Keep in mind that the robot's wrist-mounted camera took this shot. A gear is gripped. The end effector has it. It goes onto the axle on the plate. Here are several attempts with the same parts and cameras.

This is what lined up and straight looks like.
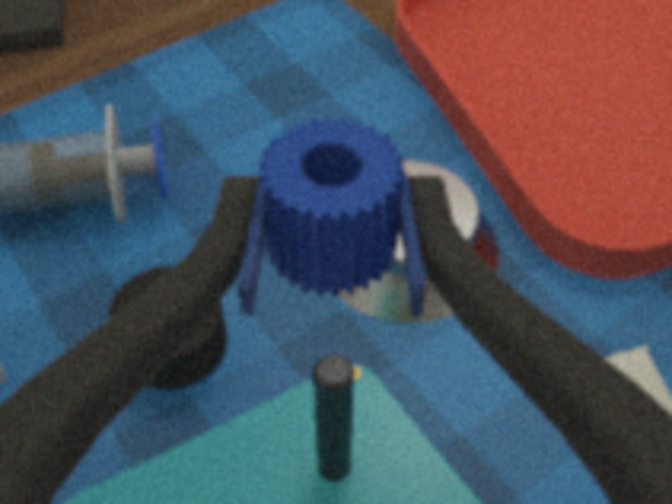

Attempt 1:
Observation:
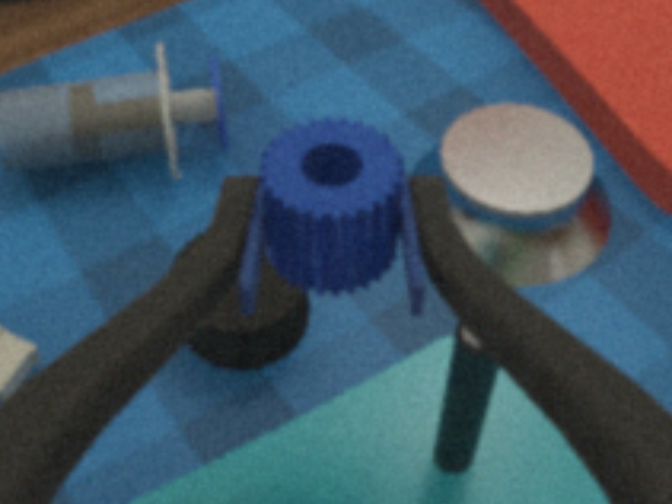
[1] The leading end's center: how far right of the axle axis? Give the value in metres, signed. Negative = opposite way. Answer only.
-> -0.0276
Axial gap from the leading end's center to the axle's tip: 0.0035 m

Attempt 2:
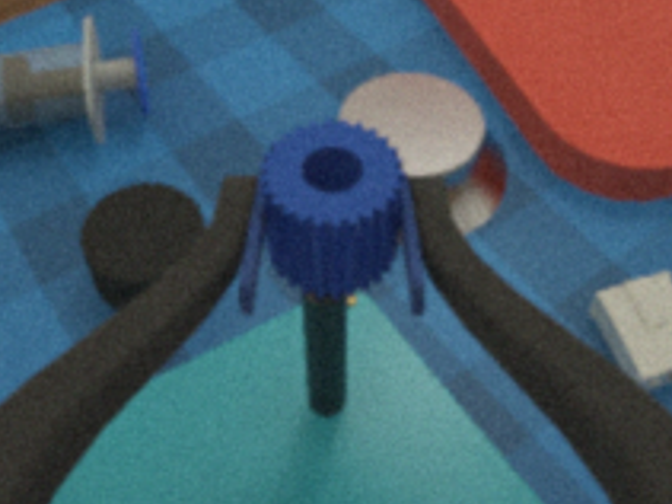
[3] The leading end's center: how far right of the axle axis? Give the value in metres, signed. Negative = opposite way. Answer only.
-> 0.0017
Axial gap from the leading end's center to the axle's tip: 0.0115 m
